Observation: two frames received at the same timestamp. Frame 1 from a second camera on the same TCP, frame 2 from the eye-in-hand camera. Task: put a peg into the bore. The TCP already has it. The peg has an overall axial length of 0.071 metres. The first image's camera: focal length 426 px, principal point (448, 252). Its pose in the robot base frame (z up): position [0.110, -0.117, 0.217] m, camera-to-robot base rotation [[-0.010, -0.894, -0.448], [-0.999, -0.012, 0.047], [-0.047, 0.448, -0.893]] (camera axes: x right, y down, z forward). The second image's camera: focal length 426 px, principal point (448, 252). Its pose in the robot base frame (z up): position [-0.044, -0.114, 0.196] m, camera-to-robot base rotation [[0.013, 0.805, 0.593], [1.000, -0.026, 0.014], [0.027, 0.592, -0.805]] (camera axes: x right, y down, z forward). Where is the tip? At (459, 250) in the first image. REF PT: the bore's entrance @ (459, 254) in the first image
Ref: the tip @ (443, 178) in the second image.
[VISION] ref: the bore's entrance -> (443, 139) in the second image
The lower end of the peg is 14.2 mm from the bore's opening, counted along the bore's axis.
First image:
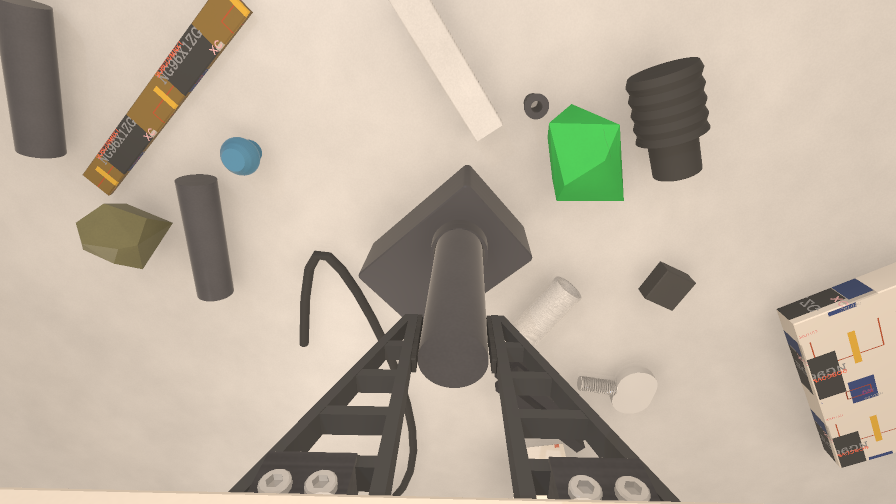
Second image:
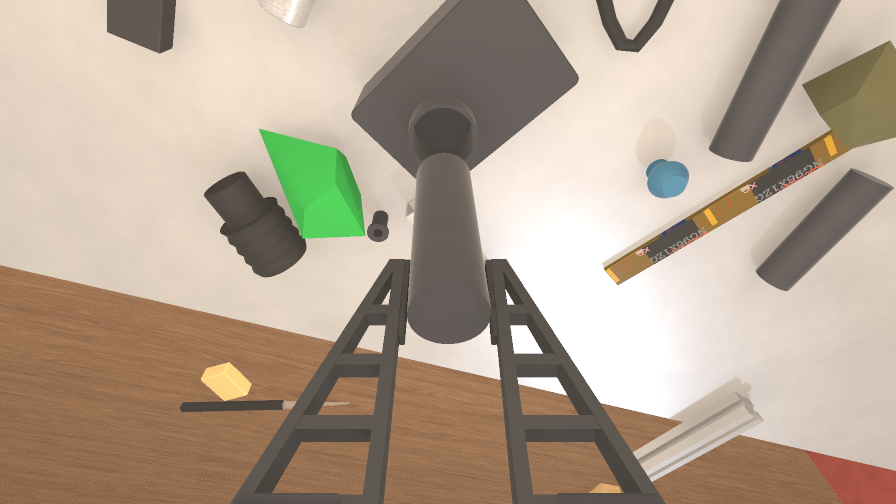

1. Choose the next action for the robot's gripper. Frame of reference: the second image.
Shift the peg 9 mm closer to the camera. Then slide it straight in.
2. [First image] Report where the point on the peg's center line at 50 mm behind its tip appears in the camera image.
(455, 317)
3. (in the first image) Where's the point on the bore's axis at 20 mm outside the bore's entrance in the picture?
(458, 275)
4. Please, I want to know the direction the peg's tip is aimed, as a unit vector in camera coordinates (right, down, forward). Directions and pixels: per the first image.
[0.05, -0.44, 0.90]
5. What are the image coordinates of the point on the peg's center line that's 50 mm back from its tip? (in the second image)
(446, 260)
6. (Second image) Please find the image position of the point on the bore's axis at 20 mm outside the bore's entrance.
(444, 161)
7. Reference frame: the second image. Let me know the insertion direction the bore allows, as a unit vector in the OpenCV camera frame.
[-0.03, -0.59, 0.81]
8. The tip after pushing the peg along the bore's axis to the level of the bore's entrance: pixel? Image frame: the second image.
(442, 161)
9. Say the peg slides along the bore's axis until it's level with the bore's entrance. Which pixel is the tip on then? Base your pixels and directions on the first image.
(459, 236)
